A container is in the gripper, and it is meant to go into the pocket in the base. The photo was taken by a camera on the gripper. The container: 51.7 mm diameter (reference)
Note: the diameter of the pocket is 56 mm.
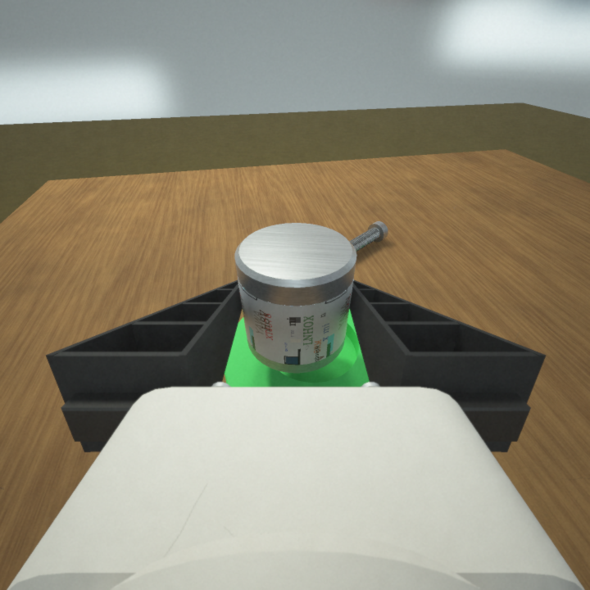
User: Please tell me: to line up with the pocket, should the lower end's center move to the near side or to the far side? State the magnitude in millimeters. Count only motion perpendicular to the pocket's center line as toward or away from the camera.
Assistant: Far side, 10.7 mm
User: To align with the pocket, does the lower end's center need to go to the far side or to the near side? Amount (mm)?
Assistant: Far side, 10.7 mm
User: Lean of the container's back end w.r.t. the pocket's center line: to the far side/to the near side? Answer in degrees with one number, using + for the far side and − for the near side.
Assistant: 3
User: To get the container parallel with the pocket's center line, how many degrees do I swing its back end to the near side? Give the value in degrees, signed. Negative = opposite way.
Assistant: 3
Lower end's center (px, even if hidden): (296, 335)
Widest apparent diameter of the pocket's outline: 94 px
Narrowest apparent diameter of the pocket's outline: 73 px
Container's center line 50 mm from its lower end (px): (295, 254)
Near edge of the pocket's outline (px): (311, 382)
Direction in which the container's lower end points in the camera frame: [0.00, 0.78, 0.62]
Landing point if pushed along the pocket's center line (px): (296, 355)
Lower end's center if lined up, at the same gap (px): (312, 321)
